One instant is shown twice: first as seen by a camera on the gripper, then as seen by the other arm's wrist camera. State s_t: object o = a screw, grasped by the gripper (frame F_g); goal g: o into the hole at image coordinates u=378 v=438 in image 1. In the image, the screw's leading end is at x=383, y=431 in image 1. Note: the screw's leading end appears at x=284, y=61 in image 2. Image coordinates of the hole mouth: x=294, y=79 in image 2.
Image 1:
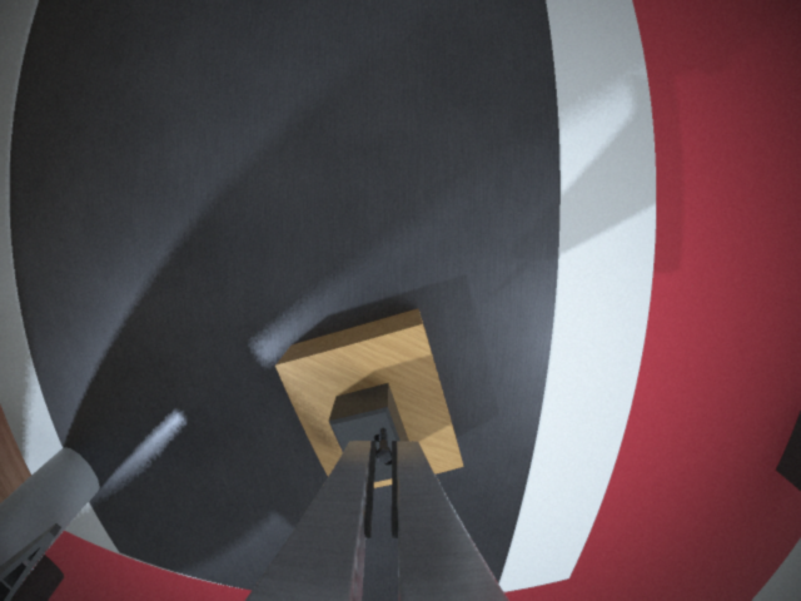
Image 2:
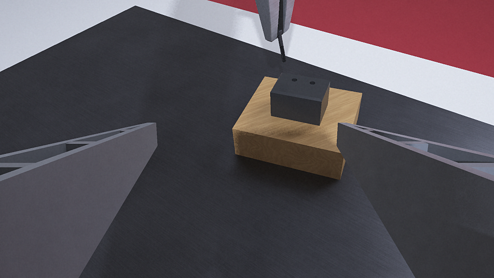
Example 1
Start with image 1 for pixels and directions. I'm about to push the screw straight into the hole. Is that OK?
Not yet. Swing the screw's back end 14 deg further from the camera, pivoting on its tip. Move the screw 1.7 mm to the left and 10.8 mm further from the camera. Then guide it straight in.
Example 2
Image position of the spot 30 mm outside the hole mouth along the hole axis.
x=375, y=485
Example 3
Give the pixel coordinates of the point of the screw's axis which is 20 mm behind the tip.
x=383, y=451
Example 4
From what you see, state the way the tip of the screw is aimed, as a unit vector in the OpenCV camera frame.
[-0.06, 0.01, 1.00]
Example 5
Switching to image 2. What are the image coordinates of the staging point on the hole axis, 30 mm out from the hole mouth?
x=295, y=43
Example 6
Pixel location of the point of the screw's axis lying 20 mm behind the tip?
x=279, y=35
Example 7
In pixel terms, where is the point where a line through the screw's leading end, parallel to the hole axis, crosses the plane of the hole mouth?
x=284, y=73
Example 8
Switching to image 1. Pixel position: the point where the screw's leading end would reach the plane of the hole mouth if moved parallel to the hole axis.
x=383, y=416
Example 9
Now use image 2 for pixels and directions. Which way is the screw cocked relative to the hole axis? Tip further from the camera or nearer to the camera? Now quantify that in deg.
nearer, 10 deg
